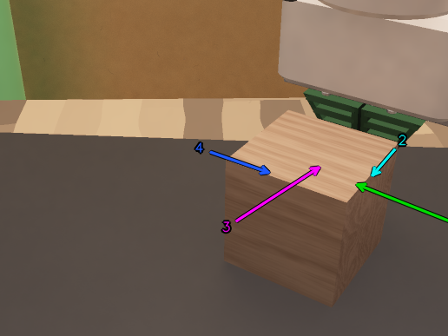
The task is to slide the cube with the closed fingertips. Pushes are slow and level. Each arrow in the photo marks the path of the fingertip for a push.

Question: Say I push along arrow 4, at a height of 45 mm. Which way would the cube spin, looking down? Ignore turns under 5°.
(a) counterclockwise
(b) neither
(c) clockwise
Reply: a

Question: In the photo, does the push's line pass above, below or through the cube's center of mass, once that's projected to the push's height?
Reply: Below it

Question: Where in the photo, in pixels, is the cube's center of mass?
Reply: (308, 203)

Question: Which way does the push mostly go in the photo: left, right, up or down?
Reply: right

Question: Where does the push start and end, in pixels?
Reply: From (210, 152) to (268, 172)
